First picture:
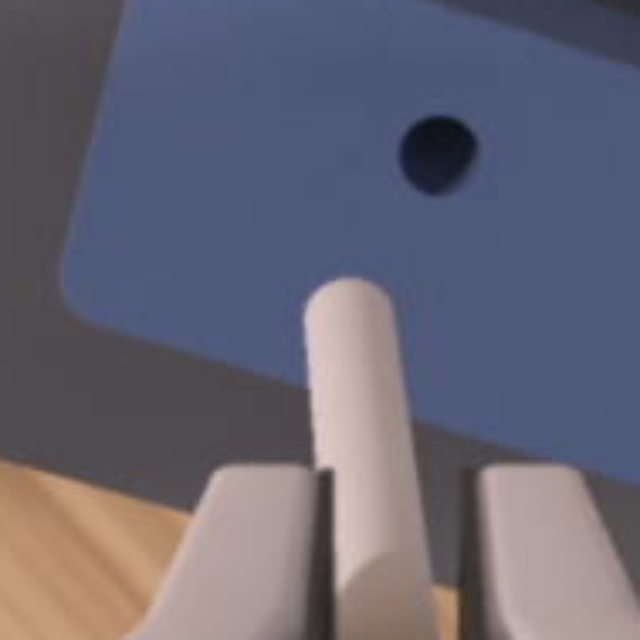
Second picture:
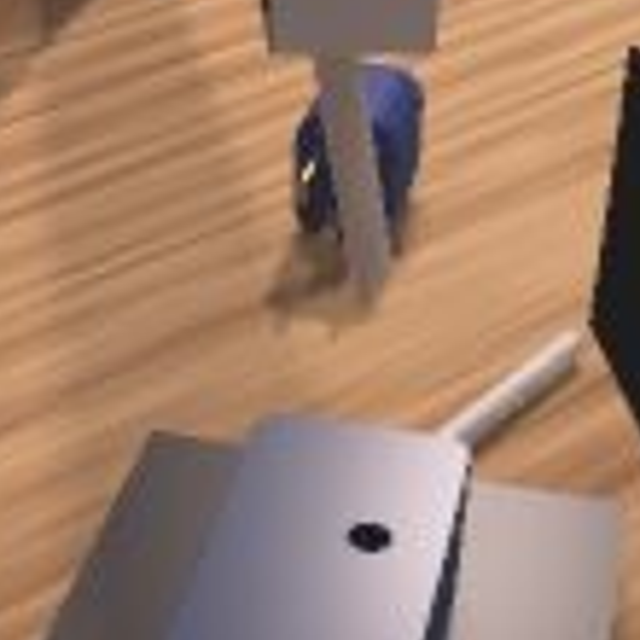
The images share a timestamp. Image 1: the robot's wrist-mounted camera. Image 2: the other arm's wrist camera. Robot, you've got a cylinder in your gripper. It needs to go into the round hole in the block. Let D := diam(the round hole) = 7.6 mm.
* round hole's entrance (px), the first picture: (439, 156)
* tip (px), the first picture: (349, 318)
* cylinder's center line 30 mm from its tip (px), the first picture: (375, 547)
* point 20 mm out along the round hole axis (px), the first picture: (442, 213)
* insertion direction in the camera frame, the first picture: [0.00, -0.46, 0.89]
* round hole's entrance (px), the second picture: (369, 537)
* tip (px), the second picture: (372, 276)
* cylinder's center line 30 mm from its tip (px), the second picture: (343, 106)
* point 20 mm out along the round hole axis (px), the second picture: (377, 435)
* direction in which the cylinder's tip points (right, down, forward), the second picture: [0.23, 0.81, 0.54]
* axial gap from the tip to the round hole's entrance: 44 mm
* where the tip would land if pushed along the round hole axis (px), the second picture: (356, 509)
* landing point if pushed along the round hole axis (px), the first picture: (360, 170)
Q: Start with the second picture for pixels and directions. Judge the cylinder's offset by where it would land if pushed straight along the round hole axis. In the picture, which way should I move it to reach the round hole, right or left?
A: right
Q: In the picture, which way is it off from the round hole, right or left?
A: left
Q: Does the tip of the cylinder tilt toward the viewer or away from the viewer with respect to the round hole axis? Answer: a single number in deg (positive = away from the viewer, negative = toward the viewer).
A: 6
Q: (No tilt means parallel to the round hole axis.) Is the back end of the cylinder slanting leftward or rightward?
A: It slants leftward.
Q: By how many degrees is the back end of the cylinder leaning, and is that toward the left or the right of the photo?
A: 10°, toward the left.
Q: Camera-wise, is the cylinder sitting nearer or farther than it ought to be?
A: farther
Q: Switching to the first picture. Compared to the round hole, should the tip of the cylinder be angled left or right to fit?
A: Right.
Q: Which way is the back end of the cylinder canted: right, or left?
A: It's canted right.
